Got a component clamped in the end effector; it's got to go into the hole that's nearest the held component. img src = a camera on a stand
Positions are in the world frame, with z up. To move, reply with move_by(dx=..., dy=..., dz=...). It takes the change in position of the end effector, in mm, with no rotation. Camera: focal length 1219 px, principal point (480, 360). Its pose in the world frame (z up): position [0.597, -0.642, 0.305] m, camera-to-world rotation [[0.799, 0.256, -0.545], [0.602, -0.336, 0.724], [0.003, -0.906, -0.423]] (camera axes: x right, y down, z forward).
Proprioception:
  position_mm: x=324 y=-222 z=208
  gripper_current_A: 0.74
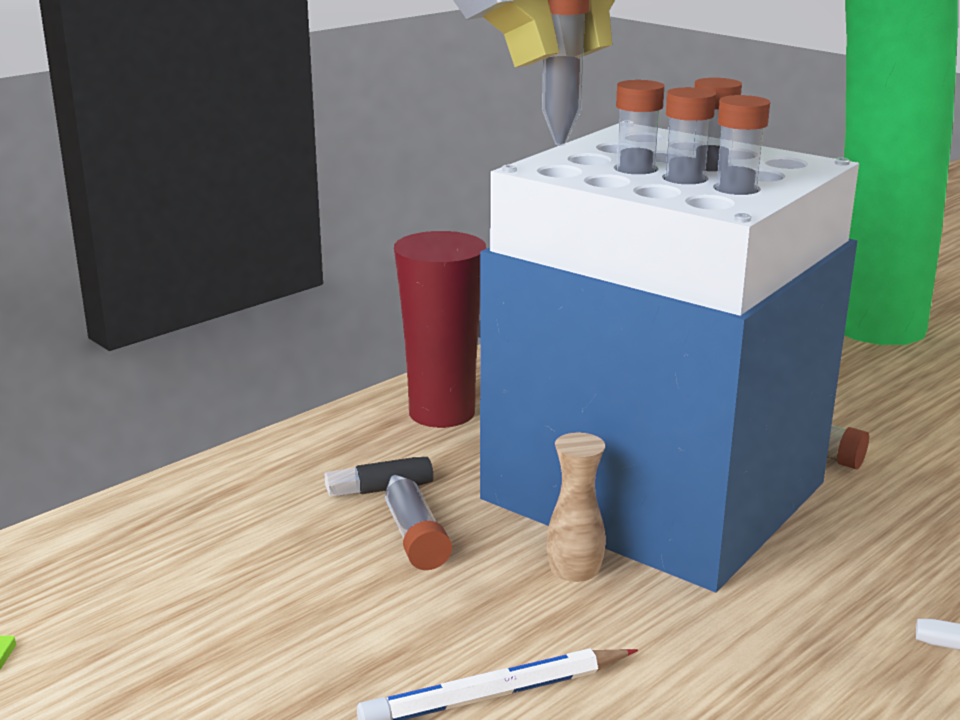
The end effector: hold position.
move_by(dx=0, dy=0, dz=0)
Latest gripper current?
0.74 A
